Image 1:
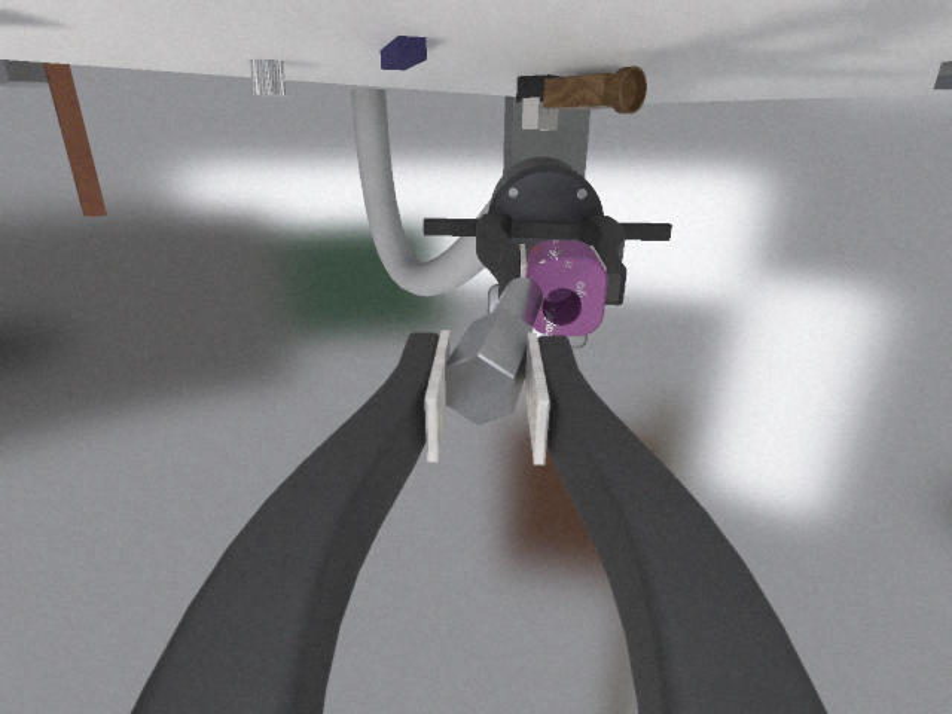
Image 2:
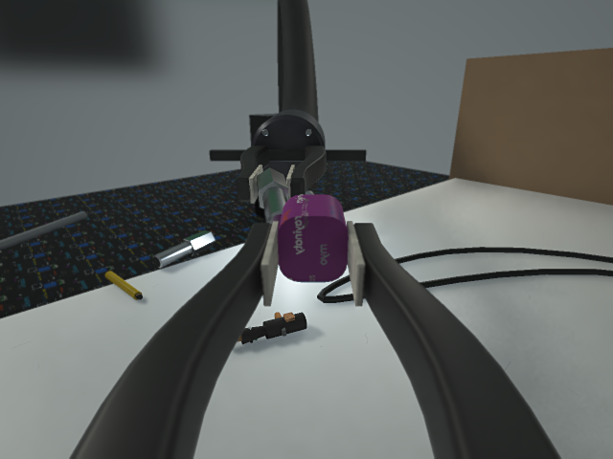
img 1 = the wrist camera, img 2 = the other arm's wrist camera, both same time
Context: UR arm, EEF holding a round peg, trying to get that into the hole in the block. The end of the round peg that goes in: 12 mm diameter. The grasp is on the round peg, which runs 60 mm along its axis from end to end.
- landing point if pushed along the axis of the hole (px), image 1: (523, 291)
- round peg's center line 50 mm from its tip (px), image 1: (488, 368)
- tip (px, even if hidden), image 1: (523, 295)

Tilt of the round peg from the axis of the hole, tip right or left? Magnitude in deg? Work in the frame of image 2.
right, 11°

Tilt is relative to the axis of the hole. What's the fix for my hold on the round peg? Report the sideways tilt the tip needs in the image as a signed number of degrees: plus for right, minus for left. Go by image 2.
-11°

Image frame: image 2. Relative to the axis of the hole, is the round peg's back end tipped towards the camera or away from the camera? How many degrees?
towards, 1°
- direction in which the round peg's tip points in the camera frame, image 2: [0.17, 0.42, -0.89]

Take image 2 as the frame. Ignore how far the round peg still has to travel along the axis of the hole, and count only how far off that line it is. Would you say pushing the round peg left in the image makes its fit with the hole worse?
Yes

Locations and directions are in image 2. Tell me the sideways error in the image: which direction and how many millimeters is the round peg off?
Left, 12 mm
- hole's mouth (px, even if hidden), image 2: (309, 217)
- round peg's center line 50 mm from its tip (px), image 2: (271, 188)
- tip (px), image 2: (280, 224)

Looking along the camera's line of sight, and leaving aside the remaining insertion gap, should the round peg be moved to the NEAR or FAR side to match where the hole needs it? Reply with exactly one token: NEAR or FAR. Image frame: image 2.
NEAR
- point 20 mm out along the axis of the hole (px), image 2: (309, 201)
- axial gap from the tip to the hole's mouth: 4 mm
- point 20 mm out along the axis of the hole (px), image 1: (568, 330)
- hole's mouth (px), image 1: (562, 307)
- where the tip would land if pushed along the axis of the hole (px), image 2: (280, 228)
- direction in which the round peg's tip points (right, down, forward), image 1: [0.24, -0.44, 0.87]
